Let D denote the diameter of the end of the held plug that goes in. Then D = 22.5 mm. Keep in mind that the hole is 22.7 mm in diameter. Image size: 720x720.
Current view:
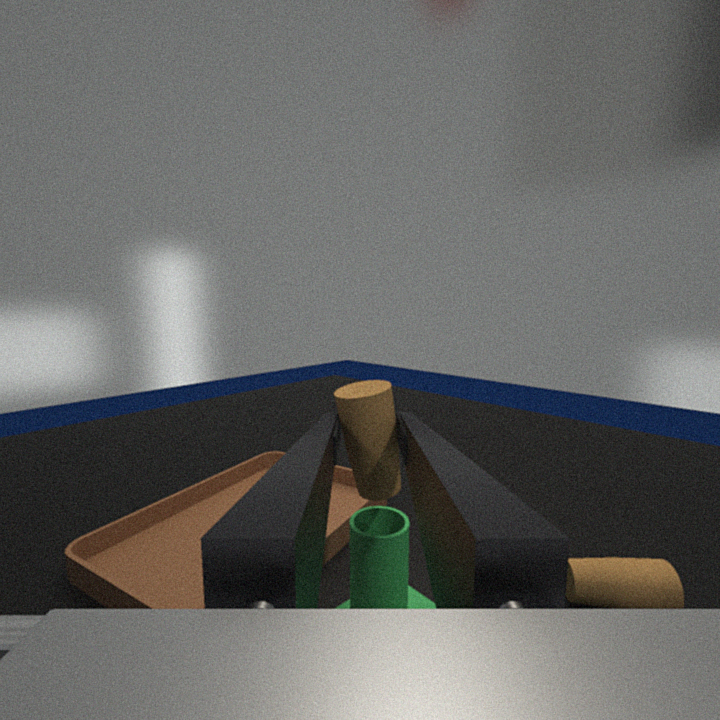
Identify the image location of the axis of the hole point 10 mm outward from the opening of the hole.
(379, 499)

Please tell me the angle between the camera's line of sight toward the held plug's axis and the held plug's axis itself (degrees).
61

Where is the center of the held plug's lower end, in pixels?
(379, 488)

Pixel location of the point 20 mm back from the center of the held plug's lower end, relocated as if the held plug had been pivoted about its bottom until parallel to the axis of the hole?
(379, 444)

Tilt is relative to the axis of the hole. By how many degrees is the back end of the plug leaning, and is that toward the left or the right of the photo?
9°, toward the left.

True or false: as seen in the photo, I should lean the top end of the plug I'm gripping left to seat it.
False

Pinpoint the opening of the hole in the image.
(379, 520)

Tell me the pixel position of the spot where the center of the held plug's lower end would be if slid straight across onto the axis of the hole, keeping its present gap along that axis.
(379, 488)

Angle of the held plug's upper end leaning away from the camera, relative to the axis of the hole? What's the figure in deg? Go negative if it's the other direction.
-3

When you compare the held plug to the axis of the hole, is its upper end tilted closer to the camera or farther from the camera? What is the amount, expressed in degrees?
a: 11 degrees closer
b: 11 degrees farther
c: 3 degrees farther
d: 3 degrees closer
d

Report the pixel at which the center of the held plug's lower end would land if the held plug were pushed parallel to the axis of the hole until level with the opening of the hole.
(379, 520)

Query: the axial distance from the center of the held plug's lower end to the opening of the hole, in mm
15
